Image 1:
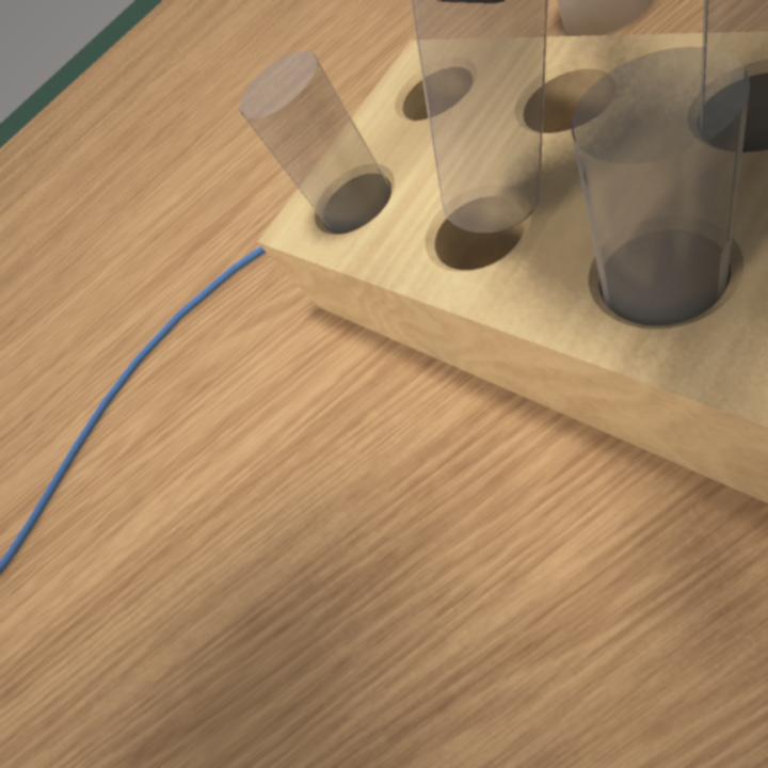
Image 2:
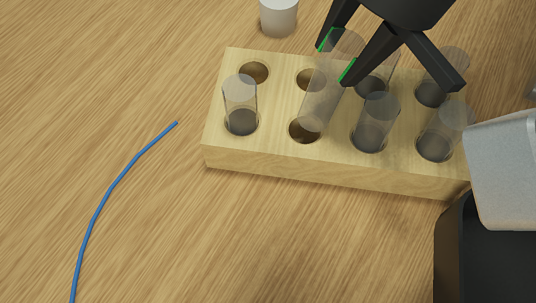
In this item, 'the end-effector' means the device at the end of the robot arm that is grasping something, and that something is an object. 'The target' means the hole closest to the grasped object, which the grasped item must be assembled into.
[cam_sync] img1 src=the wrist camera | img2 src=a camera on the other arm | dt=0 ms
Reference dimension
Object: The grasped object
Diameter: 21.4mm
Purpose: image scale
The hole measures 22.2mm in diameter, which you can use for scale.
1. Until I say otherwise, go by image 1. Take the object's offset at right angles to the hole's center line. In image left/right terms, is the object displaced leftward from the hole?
No
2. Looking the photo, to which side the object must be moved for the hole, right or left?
Left
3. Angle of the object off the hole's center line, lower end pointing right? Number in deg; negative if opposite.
-14
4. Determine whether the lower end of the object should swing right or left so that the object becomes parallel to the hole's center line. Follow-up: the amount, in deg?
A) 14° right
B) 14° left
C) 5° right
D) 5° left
A
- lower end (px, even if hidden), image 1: [490, 201]
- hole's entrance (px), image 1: [476, 227]
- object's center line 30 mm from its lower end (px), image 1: [482, 66]
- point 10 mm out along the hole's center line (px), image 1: [462, 196]
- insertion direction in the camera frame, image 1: [0.43, 0.45, 0.78]
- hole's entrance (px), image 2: [305, 128]
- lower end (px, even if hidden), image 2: [312, 120]
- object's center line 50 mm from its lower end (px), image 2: [336, 64]
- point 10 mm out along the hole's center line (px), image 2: [306, 120]
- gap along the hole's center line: 0.0060 m
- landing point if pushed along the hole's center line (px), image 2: [311, 125]
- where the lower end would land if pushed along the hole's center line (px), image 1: [497, 219]
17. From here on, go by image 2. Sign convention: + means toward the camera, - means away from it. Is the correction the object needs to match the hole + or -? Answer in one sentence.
The correction is +.
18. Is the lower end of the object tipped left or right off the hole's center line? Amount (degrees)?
left, 9°
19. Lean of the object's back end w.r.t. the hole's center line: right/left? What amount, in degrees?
right, 9°
